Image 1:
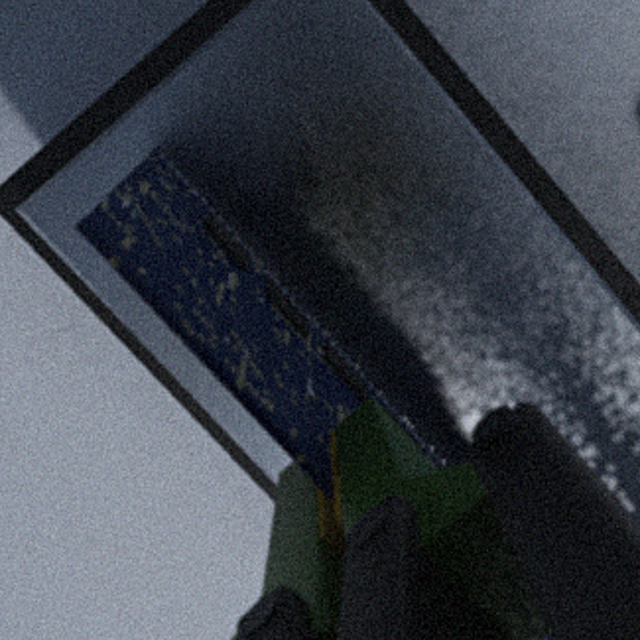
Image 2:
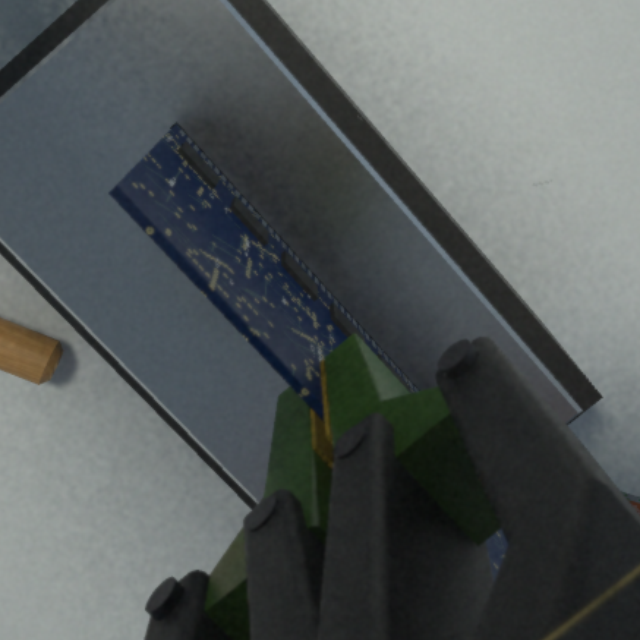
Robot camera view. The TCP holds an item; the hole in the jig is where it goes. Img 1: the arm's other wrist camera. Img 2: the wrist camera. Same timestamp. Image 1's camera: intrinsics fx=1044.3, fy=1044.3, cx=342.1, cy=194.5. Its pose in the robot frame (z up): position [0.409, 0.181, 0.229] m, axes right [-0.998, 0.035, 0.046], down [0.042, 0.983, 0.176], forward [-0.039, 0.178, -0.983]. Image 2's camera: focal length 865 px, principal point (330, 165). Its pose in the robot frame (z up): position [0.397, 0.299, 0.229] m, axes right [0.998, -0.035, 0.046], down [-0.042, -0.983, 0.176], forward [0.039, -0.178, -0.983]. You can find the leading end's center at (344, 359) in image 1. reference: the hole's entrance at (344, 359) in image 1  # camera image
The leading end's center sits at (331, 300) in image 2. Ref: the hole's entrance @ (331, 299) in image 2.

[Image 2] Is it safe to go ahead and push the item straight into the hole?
Yes. It's lined up and straight, so slide it straight in.
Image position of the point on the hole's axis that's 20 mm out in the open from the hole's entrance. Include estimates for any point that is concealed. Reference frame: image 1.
(350, 402)
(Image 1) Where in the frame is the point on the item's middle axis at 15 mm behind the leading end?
(348, 390)
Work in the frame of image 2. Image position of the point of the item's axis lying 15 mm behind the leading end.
(335, 326)
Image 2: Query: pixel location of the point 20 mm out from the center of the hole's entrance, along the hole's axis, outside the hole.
(336, 334)
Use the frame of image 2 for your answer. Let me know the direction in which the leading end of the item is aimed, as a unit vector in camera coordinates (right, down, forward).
[-0.05, -0.18, 0.98]
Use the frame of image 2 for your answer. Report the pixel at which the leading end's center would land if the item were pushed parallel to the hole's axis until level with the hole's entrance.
(331, 299)
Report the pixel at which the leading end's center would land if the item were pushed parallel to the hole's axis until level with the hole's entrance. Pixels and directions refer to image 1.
(344, 358)
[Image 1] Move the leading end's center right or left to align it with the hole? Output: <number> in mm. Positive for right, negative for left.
0.1
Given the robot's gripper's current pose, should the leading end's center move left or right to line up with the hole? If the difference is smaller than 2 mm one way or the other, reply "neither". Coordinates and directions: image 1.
neither
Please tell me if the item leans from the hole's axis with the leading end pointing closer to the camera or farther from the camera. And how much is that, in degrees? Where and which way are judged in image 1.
0°
